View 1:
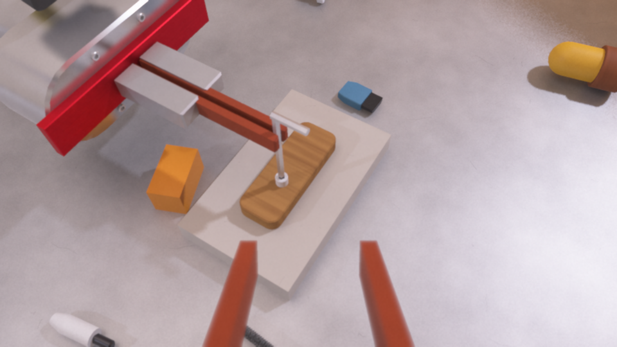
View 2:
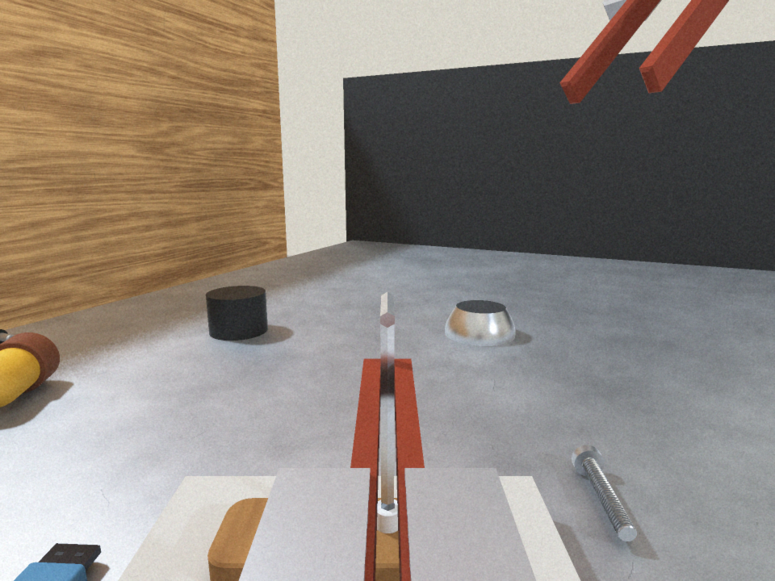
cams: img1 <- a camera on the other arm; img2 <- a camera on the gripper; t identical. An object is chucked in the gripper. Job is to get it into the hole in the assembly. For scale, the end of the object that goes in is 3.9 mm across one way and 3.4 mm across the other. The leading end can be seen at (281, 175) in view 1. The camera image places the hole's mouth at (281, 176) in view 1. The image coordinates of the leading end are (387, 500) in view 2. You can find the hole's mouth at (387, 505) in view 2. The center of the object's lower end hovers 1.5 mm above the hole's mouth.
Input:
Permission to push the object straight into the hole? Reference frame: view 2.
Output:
Yes. It's lined up and straight, so push it straight in.
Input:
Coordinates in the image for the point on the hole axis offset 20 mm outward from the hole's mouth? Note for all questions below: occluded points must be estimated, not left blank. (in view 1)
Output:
(279, 156)
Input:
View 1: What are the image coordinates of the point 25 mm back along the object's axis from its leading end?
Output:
(278, 149)
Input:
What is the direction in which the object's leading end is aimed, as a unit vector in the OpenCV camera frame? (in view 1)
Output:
[0.01, 0.54, 0.84]
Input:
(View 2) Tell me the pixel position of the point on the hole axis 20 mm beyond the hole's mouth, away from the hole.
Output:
(387, 438)
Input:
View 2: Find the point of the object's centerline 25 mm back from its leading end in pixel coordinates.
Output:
(387, 415)
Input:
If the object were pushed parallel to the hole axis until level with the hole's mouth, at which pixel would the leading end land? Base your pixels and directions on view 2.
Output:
(387, 505)
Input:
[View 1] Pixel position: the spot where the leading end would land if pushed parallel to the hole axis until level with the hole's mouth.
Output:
(281, 176)
